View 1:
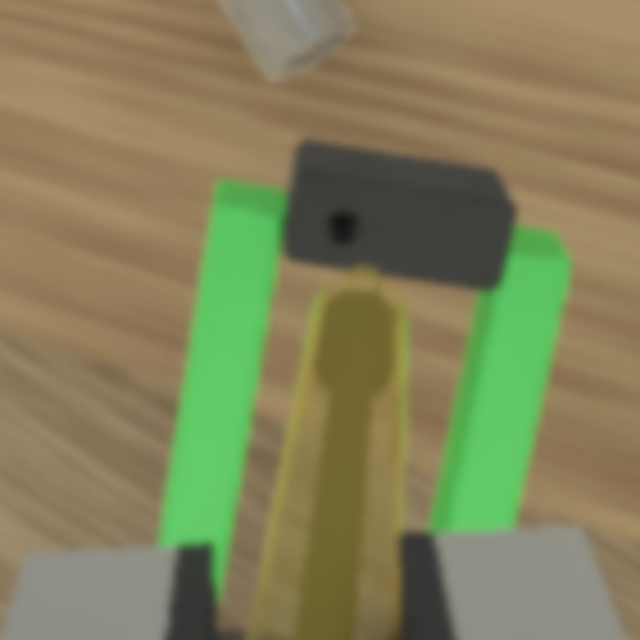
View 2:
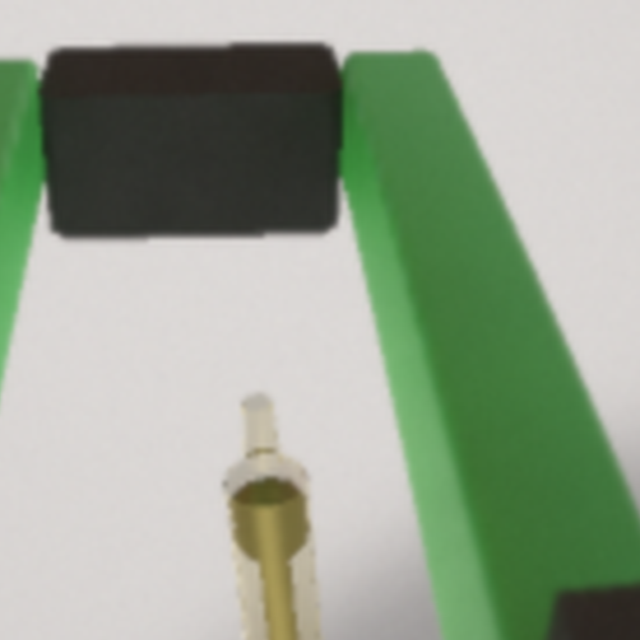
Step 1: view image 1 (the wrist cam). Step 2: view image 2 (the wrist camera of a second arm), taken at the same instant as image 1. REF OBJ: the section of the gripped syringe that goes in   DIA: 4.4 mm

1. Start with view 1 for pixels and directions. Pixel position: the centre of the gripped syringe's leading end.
(364, 280)
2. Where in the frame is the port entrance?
(342, 227)
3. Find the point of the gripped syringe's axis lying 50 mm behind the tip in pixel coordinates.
(339, 504)
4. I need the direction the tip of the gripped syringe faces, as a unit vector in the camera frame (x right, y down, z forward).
[0.04, -0.25, 0.97]
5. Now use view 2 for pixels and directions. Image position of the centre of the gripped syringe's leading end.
(257, 401)
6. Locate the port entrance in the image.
(267, 213)
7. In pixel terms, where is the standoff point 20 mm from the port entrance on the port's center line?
(266, 372)
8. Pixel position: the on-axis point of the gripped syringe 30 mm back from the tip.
(277, 590)
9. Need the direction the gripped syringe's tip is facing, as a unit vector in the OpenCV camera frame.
[-0.10, -0.91, -0.41]
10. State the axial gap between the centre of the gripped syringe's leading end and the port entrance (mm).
25.7 mm
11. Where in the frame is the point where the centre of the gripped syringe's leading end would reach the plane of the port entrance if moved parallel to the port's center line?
(257, 203)
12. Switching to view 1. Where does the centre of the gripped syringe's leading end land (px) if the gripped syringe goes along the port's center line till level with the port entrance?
(353, 211)
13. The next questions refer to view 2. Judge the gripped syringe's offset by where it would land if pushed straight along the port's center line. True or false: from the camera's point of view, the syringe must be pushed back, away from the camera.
False
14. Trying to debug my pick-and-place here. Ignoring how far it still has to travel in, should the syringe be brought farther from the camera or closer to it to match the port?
Closer
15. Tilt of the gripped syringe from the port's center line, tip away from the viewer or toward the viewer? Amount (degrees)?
away, 1°
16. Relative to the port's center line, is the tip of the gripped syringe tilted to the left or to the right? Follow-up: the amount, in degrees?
left, 5°
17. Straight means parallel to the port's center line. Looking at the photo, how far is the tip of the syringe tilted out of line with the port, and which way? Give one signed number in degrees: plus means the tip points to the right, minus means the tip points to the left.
-5°
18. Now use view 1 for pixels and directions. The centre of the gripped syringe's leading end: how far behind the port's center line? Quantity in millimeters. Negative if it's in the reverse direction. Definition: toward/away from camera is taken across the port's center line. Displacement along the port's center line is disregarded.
-1.9
